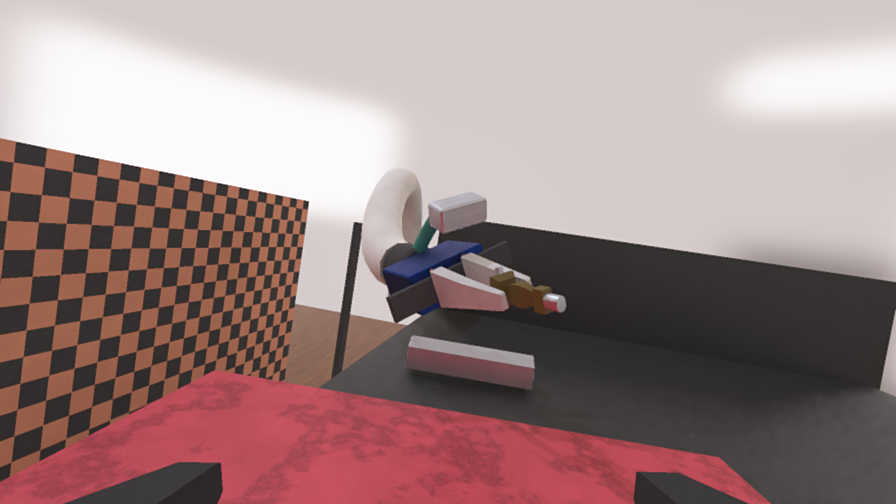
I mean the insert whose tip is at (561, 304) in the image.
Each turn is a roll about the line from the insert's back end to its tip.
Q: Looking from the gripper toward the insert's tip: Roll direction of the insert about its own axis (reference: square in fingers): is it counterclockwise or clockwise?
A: Counterclockwise
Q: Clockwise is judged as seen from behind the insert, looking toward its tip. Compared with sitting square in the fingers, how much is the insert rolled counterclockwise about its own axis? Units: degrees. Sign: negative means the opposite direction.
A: 8.8
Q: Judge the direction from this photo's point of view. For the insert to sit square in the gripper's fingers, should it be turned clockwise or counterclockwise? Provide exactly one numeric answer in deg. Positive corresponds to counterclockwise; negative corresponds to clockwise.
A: 8.8
